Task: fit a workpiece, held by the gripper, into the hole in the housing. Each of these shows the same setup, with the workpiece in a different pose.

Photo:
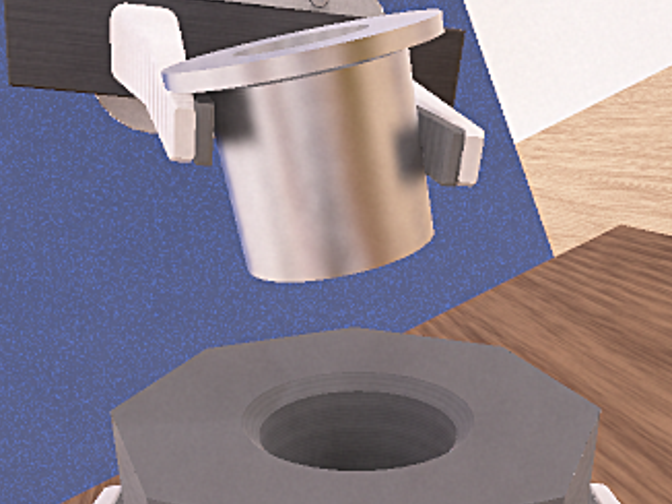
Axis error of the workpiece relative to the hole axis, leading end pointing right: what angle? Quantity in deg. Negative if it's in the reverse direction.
10

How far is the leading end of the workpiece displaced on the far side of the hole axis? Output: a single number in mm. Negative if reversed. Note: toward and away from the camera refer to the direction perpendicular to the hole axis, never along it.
11.3
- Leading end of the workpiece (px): [339, 247]
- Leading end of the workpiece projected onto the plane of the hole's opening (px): [341, 380]
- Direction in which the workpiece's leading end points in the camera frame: [0.19, 0.85, 0.49]

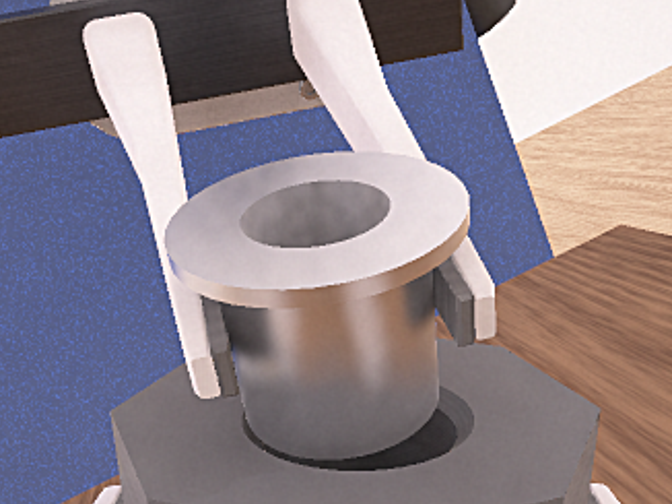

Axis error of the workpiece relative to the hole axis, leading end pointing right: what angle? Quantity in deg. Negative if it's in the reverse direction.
6

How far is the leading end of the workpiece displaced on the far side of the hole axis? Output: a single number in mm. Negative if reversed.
-0.8
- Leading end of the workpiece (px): [341, 396]
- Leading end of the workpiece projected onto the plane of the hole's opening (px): [342, 418]
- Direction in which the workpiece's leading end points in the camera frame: [0.12, 0.75, 0.65]

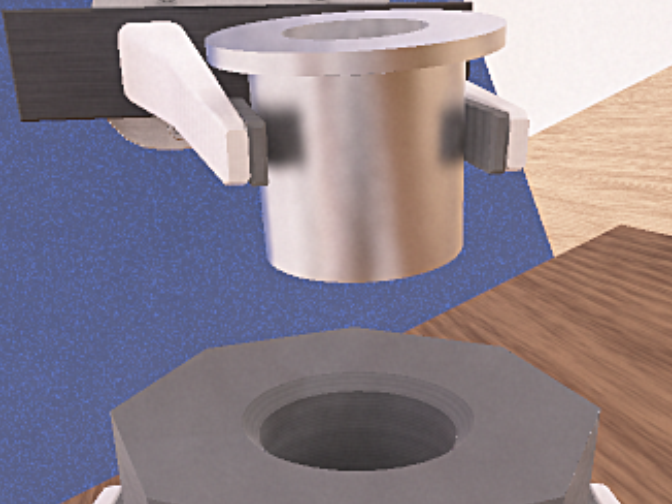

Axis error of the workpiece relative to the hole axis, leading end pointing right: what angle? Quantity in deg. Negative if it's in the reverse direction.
2

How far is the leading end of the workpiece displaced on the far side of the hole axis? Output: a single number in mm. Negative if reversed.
7.7
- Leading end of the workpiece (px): [363, 246]
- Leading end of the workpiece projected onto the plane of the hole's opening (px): [363, 391]
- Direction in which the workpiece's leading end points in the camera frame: [0.05, 0.84, 0.55]
